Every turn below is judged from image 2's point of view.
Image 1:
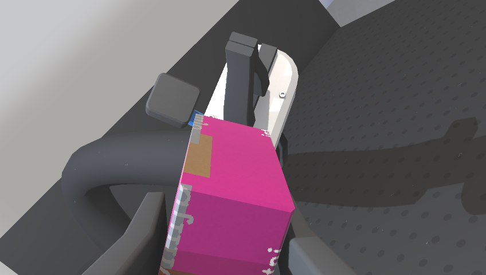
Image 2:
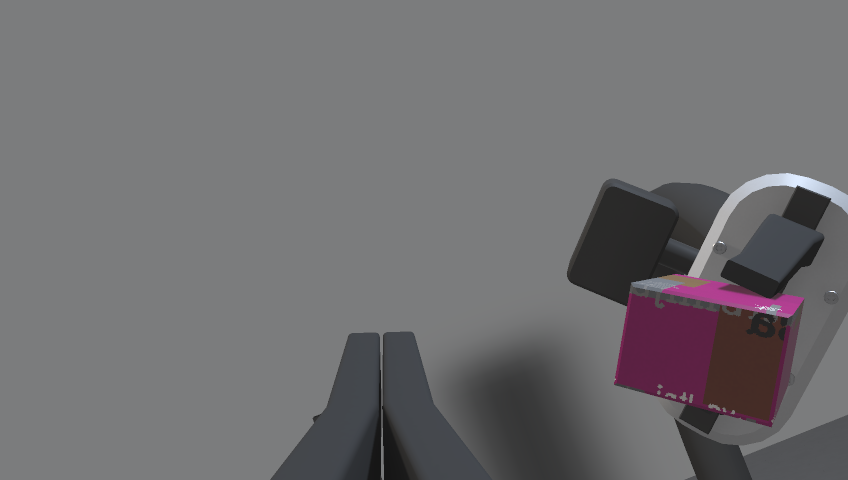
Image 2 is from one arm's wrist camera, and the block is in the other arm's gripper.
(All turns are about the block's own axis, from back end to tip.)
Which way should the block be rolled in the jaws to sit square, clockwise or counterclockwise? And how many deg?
15.3° clockwise
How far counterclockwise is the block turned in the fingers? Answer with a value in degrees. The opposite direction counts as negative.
15.3
